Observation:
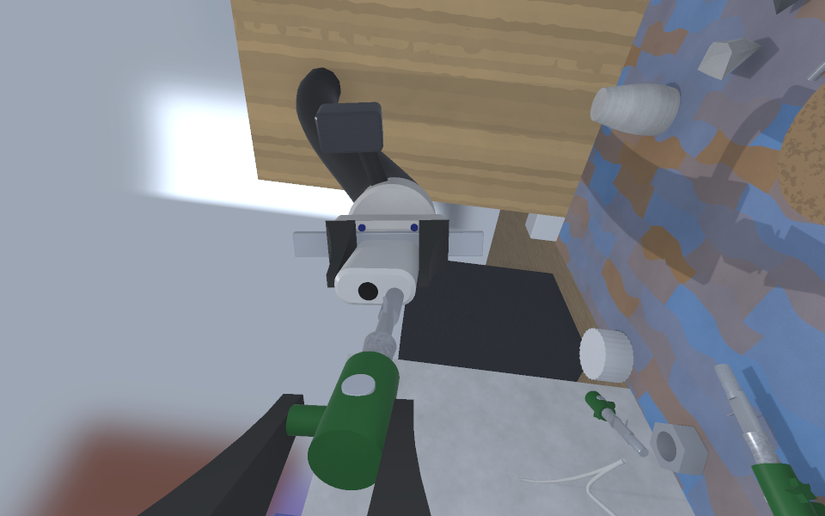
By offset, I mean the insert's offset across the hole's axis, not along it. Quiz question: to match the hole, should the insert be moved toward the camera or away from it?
Away from it
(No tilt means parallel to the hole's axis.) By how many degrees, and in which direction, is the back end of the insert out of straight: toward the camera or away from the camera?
2°, toward the camera
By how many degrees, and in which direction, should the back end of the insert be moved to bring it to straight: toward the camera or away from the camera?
2°, away from the camera
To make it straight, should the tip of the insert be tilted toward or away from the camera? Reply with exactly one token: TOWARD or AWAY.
TOWARD
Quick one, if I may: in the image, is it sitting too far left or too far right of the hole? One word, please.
right
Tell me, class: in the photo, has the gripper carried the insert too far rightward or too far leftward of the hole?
It has carried it too far rightward.
